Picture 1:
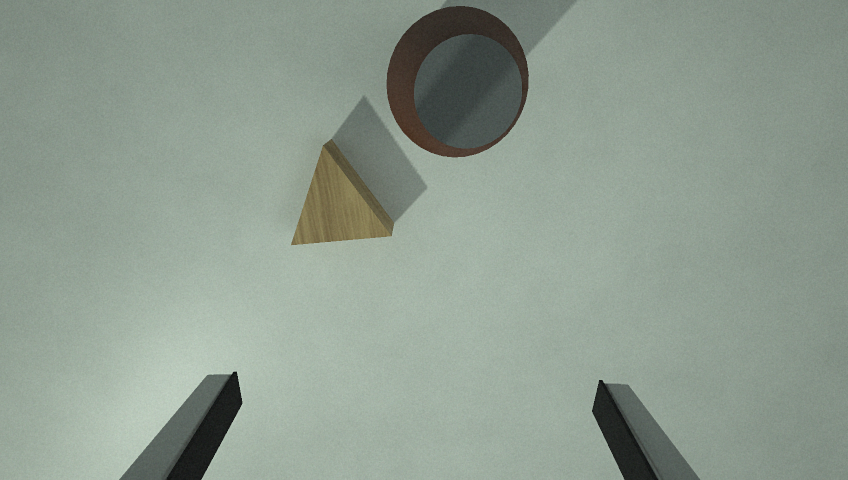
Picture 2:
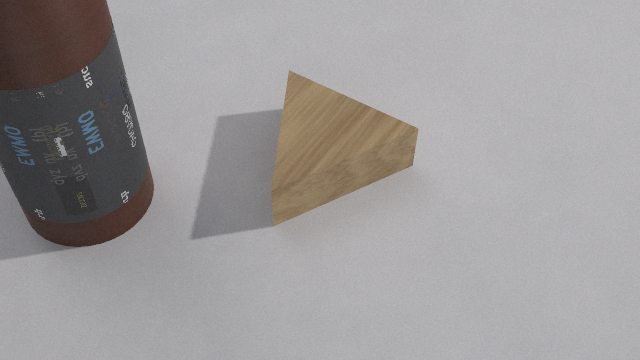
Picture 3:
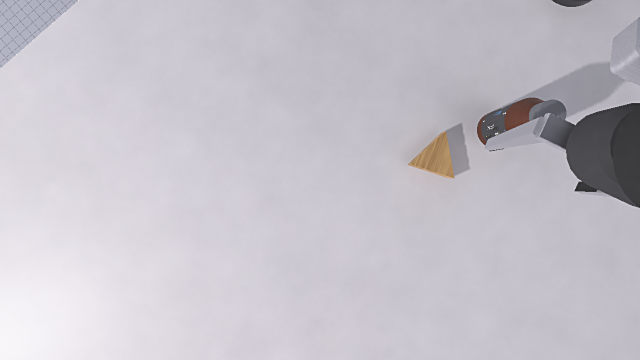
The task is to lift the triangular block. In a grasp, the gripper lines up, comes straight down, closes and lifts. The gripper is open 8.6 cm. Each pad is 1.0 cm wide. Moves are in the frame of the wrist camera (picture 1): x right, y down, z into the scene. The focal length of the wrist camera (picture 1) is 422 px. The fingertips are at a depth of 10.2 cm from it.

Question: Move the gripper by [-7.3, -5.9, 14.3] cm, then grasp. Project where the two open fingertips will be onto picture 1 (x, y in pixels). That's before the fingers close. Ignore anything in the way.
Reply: [222, 199] and [370, 203]

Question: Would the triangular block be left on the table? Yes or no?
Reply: Yes

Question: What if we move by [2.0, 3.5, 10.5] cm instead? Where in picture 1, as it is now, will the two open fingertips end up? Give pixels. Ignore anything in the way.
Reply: [373, 384] and [548, 388]

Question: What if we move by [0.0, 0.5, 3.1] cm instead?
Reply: [283, 370] and [555, 376]

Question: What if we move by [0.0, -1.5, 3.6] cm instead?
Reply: [288, 303] and [550, 309]
